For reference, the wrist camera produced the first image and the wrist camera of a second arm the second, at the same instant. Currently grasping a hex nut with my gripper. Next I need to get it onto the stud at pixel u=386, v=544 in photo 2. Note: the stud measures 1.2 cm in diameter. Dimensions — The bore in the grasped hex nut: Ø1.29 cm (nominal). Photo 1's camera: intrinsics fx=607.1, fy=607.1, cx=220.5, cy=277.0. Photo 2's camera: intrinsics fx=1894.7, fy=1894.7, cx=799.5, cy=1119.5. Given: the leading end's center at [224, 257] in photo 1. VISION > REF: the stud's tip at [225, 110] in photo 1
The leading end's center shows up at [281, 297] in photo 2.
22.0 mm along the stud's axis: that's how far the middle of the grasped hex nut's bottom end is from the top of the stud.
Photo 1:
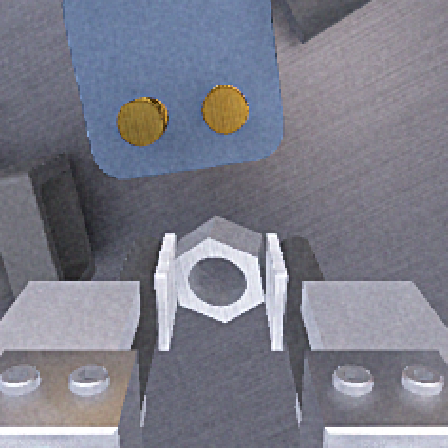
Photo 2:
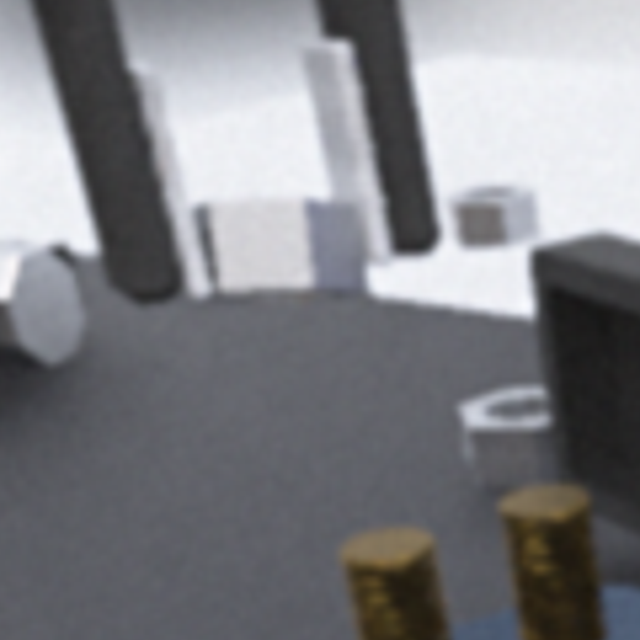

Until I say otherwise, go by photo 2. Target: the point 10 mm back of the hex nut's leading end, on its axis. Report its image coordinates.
[271, 209]
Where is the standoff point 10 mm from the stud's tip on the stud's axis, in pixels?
[370, 461]
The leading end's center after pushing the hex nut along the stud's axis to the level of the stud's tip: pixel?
[319, 472]
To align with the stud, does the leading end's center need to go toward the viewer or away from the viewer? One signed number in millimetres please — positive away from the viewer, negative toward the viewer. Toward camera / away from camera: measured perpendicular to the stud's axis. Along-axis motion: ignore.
-31.0
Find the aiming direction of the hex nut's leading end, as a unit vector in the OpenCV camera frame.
[0.04, 0.94, 0.34]
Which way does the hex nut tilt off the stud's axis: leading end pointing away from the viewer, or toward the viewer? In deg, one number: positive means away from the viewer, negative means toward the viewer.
-17
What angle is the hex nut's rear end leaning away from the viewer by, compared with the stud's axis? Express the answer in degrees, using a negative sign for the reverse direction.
17
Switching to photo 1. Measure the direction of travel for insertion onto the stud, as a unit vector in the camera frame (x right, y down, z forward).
[0.00, -0.32, 0.95]
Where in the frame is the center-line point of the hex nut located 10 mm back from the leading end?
[217, 281]
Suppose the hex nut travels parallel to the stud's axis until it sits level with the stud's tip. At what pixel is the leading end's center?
[223, 233]
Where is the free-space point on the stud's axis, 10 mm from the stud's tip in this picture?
[225, 113]
